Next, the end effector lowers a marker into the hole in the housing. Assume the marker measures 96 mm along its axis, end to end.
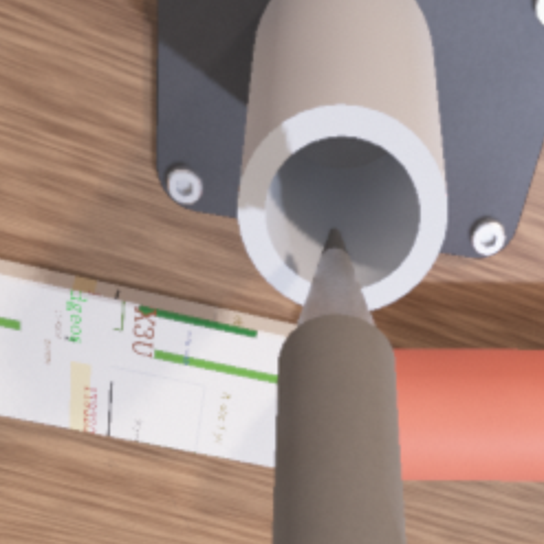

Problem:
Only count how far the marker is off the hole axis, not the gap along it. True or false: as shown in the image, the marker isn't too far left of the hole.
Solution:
False
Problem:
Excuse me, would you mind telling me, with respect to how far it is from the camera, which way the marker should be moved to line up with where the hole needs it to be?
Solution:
Nearer the camera
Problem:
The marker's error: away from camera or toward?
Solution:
Away from the camera.
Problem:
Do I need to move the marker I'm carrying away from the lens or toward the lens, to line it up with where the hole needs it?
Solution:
I need to move it toward the lens.
